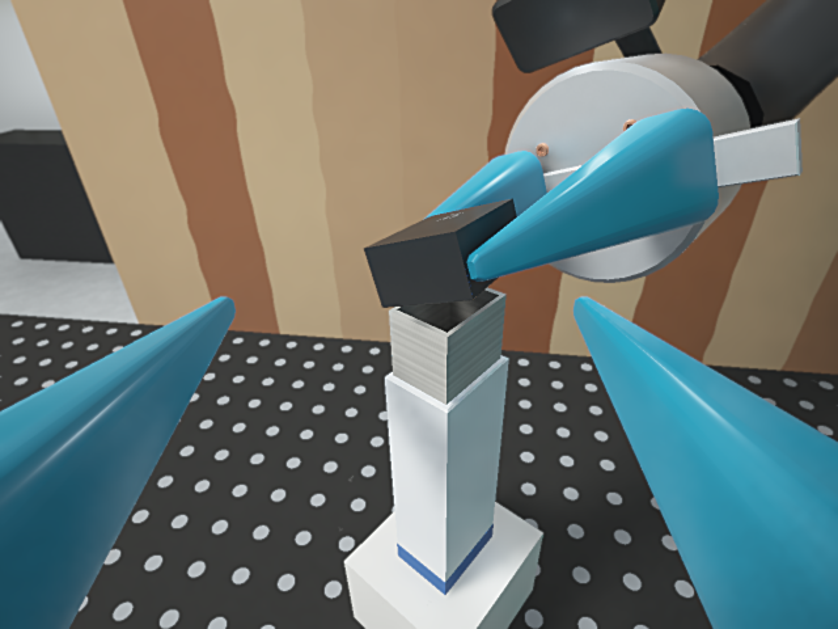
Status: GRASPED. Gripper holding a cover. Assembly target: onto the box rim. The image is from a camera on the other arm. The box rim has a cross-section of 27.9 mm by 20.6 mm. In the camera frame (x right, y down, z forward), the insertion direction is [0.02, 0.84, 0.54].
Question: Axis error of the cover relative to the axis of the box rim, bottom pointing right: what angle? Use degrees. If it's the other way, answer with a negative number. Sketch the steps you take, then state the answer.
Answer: Bottom at [456, 280]
10 mm back along its center line: [447, 244]
If it were straight, that would be at [457, 246]
The difference has a component of 10.4 px left
At about 3.91 px/mm, that's 10.4 / 3.91 = 2.7 mm
Its top leans asin(2.7 / 10) = 16° that way, so its bottom points right
So: +16
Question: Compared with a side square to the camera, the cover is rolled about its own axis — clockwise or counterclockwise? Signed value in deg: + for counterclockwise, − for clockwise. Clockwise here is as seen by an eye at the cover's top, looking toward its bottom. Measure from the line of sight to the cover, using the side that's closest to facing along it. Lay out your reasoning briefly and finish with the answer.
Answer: Across its bottom, its midline runs from [416, 285] to [502, 275]
Square to the camera, that would run from [409, 293] to [505, 267]
So it's rolled about 32° clockwise
So: -32
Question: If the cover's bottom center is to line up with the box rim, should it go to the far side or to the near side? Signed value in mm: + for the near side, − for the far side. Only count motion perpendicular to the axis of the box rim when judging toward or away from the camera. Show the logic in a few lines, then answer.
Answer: Bottom at [456, 280], box rim at [448, 302]
Gap along the axis ≈ 9.9 mm
Pushed straight on, it lands at [456, 312]
Its miss has a component of 10.2 px to the near side
Scale that way ≈ 1.87 px/mm
Offset = 10.2 / 1.87 = 5.5 mm
So: -5.5
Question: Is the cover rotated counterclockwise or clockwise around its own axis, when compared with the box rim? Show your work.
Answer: Across its bottom, its midline runs from [416, 285] to [502, 275]
Matched to the box rim, that would run from [421, 282] to [497, 279]
So it's rolled about 11° counterclockwise
So: Counterclockwise
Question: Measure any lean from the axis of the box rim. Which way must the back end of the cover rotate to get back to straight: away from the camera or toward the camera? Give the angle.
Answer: Toward the camera, 14°
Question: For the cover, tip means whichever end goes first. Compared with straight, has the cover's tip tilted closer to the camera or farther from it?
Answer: Closer to the camera.
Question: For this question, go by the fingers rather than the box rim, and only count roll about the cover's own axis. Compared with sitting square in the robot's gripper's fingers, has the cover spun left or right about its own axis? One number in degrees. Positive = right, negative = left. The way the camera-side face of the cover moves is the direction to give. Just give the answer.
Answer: +11
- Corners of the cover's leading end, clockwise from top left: [382, 308], [445, 266], [525, 255], [473, 300]
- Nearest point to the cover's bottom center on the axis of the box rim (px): [449, 271]
